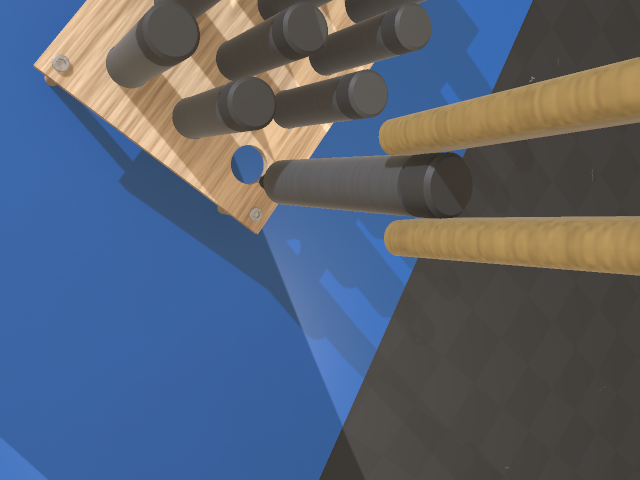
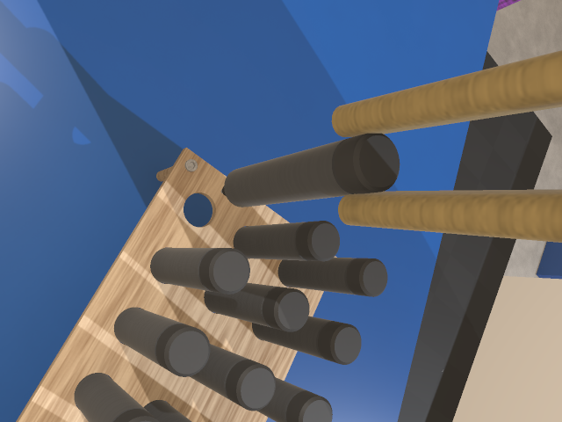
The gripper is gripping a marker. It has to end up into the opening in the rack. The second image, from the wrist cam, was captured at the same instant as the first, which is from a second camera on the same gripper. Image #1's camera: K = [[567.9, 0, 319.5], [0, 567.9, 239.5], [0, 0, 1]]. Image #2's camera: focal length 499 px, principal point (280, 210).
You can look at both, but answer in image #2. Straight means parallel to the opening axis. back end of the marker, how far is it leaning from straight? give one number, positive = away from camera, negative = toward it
-3°
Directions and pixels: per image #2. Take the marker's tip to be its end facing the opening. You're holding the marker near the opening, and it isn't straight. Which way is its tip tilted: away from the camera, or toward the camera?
away
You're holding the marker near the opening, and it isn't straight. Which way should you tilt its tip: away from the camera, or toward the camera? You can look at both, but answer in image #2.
toward
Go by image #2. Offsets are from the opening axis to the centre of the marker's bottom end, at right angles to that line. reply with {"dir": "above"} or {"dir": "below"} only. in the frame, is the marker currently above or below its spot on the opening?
{"dir": "above"}
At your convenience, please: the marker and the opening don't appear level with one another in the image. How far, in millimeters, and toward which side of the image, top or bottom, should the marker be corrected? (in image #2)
Toward the bottom, 5.6 mm
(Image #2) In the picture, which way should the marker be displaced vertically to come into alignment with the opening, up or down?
Down
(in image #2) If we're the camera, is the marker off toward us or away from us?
away from us
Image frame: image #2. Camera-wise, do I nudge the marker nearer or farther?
nearer
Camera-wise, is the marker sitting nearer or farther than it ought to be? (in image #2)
farther
